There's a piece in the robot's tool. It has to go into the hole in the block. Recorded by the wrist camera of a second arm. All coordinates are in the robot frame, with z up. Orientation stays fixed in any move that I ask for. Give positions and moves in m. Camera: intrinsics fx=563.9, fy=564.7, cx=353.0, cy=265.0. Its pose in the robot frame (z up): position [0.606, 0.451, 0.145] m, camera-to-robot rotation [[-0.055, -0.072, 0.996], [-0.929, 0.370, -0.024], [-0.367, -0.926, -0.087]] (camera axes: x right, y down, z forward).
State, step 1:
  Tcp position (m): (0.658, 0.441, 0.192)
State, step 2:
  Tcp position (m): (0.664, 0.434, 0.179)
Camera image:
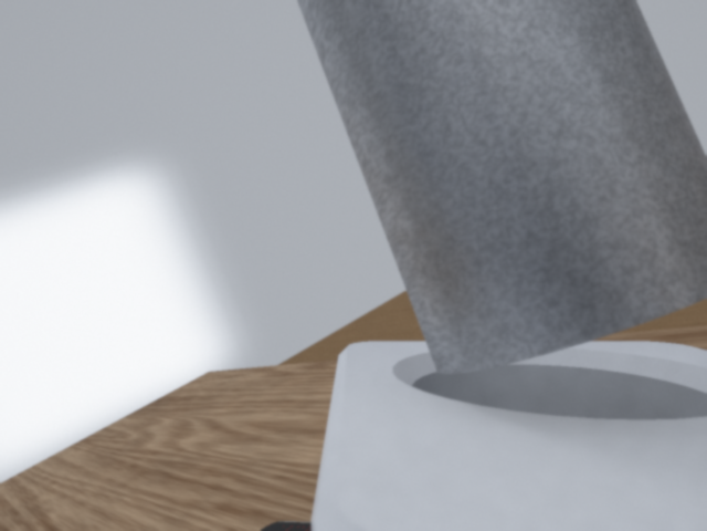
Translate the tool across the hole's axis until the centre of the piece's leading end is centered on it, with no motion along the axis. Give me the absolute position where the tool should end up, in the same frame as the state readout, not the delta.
(0.672, 0.433, 0.178)

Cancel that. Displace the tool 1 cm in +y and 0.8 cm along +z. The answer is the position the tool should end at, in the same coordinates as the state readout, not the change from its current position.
(0.664, 0.444, 0.187)
